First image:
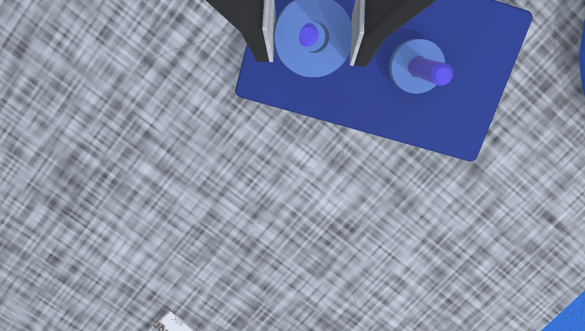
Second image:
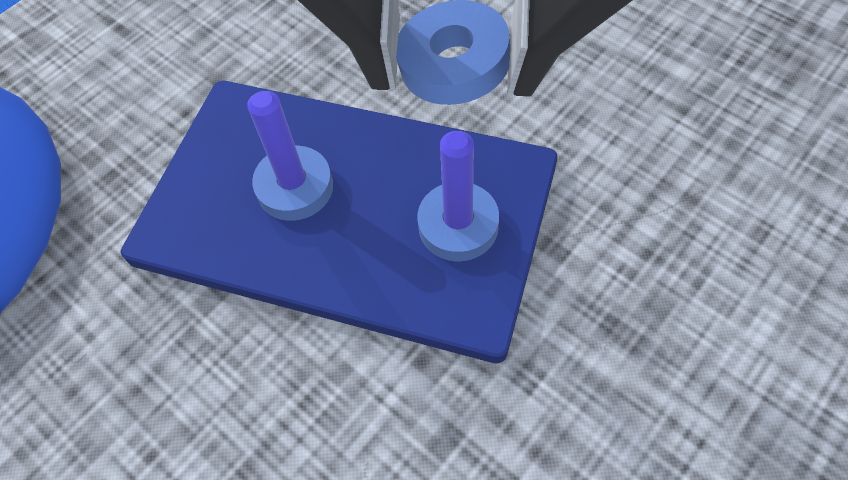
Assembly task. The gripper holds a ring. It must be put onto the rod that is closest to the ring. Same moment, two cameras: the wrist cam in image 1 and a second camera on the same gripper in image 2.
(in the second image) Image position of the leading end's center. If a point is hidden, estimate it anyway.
(455, 62)
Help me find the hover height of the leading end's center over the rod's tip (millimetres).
26.7 mm
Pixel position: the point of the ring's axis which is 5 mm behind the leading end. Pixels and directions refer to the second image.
(452, 44)
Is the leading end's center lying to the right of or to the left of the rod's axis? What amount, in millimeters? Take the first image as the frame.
0.0 mm
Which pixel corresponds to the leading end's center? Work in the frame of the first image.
(310, 36)
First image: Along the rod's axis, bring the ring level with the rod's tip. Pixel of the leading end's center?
(307, 34)
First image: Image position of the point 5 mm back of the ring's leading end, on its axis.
(313, 37)
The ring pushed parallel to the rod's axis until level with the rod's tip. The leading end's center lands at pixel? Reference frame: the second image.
(456, 140)
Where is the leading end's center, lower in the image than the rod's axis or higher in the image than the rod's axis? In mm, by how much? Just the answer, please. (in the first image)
0.0 mm
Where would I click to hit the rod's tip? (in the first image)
(307, 34)
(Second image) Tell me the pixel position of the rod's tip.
(456, 140)
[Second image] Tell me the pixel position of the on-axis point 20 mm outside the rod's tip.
(455, 84)
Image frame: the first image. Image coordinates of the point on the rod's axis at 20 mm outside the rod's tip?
(309, 36)
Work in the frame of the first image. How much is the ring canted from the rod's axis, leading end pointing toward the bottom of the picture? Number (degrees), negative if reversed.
-1
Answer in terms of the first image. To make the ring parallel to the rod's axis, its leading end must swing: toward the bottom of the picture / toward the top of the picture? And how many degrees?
down, 1°
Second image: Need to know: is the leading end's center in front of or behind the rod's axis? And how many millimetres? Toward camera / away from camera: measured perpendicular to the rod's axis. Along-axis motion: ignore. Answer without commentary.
0.0 mm
